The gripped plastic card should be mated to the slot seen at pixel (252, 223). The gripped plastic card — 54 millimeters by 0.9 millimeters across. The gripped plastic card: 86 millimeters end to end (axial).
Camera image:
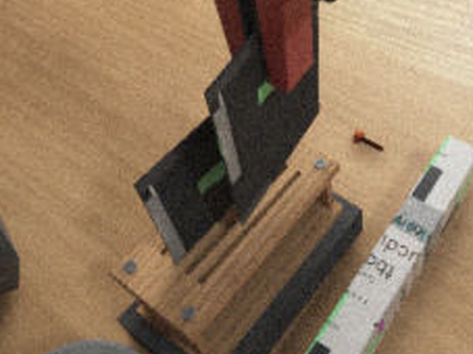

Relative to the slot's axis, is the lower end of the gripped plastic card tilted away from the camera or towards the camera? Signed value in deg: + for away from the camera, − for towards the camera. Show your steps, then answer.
Lower end at [282, 165]
50 mm back along its center line: [274, 93]
If it were straight, that would be at [265, 77]
The difference has a component of 15.9 px towards the camera
At about 2.36 px/mm, that's 15.9 / 2.36 = 6.7 mm
Its rear end leans asin(6.7 / 50) = 8° that way, so its lower end points away from the camera
Final answer: +8

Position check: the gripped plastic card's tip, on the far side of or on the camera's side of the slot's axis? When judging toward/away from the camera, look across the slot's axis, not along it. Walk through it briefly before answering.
Lower end at [282, 165], slot at [252, 223]
Gap along the axis ≈ 12.9 mm
Pushed straight in, it lands at [286, 183]
Its miss has a component of 29.6 px away from the camera
Scale that way ≈ 2.25 px/mm
Offset = 29.6 / 2.25 = 13.2 mm
Final answer: far side

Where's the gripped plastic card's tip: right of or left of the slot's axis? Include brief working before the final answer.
Lower end at [282, 165], slot at [252, 223]
Gap along the axis ≈ 12.9 mm
Pushed straight in, it lands at [286, 183]
Its miss has a component of 42.2 px right
Scale that way ≈ 2.66 px/mm
Offset = 42.2 / 2.66 = 15.9 mm
Final answer: right

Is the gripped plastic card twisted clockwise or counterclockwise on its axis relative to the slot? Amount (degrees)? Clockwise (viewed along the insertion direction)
8 deg counterclockwise
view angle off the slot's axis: 30 deg
